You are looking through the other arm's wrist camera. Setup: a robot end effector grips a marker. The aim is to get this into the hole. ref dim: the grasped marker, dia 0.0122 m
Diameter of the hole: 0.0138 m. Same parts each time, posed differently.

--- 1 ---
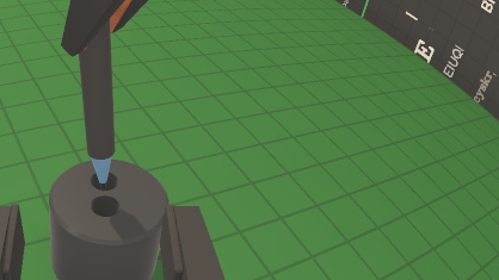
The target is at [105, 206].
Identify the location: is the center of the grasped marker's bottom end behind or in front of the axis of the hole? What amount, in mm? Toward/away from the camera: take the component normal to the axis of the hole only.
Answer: behind, 6.7 mm
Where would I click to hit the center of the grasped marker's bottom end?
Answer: [103, 190]
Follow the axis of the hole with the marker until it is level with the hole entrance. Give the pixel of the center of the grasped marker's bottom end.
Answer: [103, 195]
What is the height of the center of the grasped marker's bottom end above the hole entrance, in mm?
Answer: 3.7 mm

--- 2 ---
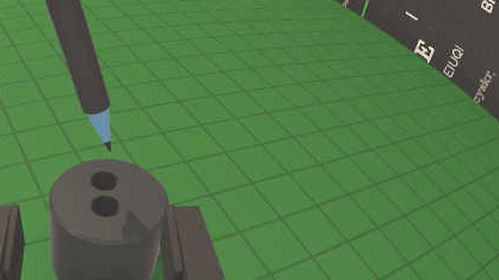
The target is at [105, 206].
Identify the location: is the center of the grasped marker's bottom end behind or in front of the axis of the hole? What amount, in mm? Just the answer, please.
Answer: behind, 11.2 mm
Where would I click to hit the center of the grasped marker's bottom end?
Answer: [109, 150]
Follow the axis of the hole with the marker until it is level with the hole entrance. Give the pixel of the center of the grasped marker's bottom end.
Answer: [106, 189]
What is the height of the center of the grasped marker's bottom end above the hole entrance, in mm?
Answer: 24.4 mm

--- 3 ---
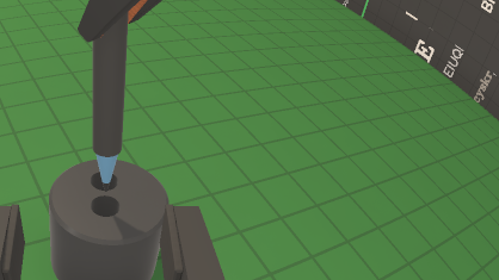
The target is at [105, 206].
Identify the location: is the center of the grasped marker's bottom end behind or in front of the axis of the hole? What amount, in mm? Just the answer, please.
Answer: in front, 0.5 mm
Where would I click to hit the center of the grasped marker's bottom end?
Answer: [105, 190]
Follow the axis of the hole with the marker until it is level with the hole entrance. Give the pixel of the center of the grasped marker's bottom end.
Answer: [104, 206]
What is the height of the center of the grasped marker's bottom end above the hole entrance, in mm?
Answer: 10.4 mm

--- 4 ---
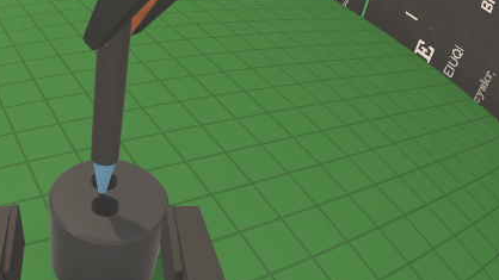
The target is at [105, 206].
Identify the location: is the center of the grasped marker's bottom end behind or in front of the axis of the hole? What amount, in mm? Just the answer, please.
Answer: in front, 0.7 mm
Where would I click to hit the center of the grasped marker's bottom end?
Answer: [101, 201]
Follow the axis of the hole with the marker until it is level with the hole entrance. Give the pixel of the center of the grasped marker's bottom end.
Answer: [100, 206]
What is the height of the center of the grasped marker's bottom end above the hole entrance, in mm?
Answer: 3.5 mm

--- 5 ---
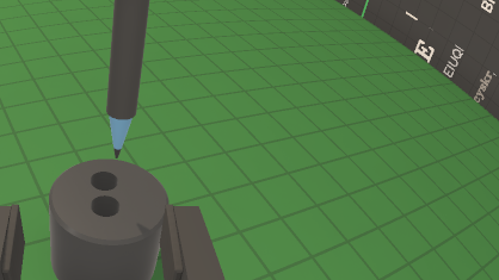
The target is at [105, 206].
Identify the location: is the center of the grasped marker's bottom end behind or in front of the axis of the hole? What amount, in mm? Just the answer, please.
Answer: behind, 4.5 mm
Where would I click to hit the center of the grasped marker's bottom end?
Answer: [116, 157]
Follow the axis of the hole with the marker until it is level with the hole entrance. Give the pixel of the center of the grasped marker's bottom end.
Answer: [112, 199]
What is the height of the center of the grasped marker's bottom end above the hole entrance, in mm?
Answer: 26.2 mm

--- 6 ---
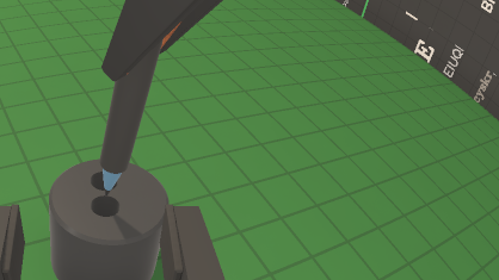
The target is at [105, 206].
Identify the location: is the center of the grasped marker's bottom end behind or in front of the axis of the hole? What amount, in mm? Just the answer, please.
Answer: 0.0 mm
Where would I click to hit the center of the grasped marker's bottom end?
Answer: [106, 194]
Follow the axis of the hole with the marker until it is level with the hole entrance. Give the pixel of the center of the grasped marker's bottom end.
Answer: [105, 206]
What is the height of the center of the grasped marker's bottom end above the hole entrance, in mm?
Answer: 7.5 mm

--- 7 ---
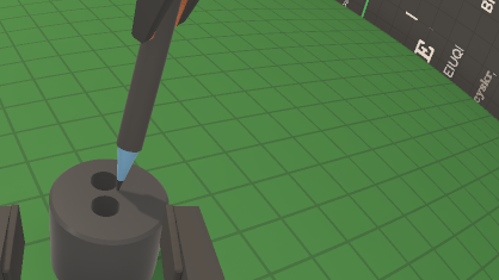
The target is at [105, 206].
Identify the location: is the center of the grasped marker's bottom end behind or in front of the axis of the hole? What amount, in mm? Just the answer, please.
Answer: behind, 11.4 mm
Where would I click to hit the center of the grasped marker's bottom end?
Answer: [117, 189]
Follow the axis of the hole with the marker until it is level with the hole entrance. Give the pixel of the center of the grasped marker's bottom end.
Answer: [117, 190]
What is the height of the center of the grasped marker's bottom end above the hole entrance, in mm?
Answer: 0.3 mm

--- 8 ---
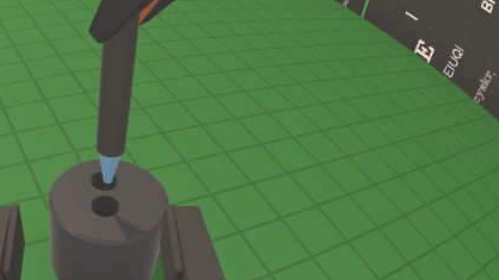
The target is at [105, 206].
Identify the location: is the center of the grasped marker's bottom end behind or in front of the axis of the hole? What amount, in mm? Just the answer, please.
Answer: 0.0 mm
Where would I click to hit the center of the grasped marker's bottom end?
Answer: [106, 190]
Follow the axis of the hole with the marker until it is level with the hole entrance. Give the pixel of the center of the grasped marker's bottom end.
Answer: [105, 206]
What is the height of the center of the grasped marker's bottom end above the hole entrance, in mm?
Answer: 10.1 mm
